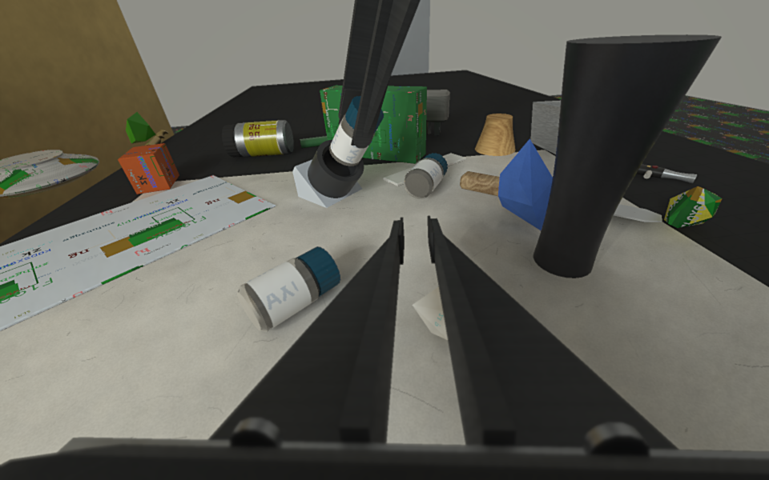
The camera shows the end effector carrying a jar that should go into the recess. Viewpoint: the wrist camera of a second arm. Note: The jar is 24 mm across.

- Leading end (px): [343, 155]
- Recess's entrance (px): [341, 160]
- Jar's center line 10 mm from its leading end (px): [349, 145]
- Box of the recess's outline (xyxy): [324, 146, 356, 174]
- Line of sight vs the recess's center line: 44 degrees
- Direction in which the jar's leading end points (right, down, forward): [-0.46, 0.53, 0.71]
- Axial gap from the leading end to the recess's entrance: 5.4 mm
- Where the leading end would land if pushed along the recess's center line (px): [341, 160]
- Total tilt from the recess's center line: 9 degrees
